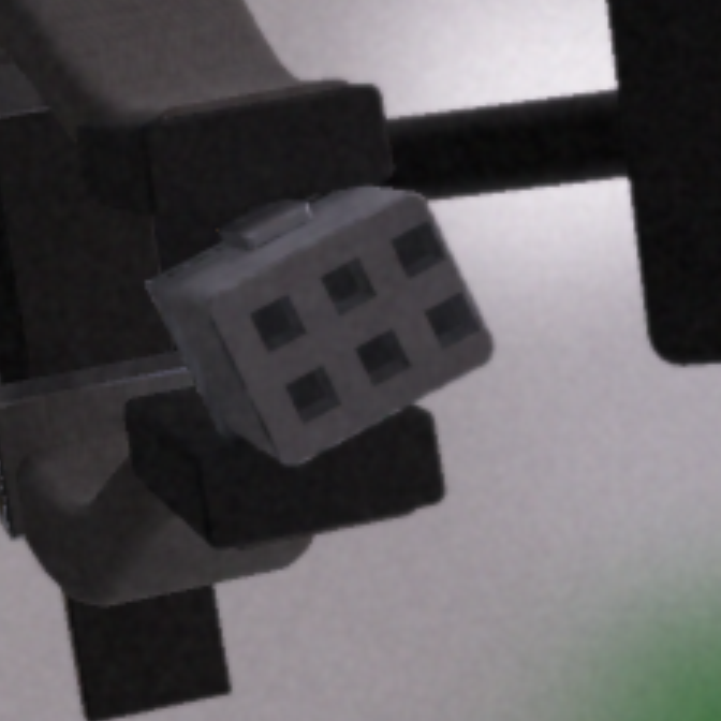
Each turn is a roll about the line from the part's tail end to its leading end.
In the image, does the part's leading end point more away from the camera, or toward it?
Toward
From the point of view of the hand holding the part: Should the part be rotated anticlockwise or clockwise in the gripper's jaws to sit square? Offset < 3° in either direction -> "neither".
Anticlockwise
